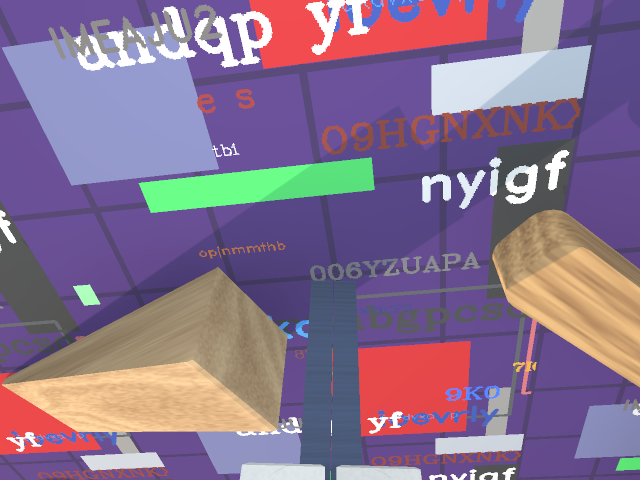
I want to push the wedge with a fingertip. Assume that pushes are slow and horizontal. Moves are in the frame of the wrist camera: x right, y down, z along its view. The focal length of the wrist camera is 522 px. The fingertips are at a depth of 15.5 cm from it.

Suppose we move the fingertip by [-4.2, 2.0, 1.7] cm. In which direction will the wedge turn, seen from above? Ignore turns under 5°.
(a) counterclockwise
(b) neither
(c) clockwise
b
